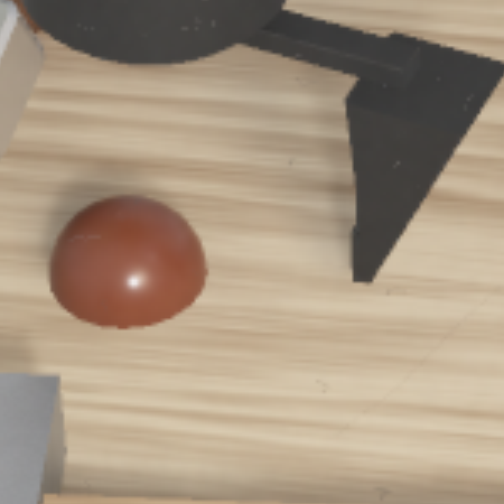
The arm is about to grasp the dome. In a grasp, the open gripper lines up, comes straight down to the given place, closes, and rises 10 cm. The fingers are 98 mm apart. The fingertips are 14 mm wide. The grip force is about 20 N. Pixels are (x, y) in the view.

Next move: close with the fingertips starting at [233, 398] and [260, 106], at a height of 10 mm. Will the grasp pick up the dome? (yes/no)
no
